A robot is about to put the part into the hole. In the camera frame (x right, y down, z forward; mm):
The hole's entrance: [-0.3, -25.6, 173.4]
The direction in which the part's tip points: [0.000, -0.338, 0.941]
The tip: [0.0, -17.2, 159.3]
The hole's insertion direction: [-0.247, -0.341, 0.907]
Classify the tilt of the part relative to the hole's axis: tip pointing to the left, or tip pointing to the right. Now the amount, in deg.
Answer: 14° right

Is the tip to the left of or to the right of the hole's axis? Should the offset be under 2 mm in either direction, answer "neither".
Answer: left

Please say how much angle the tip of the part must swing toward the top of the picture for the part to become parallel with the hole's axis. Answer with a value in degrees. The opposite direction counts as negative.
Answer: +1

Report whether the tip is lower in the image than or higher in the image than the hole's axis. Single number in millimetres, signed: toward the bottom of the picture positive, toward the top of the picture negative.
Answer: +2.9
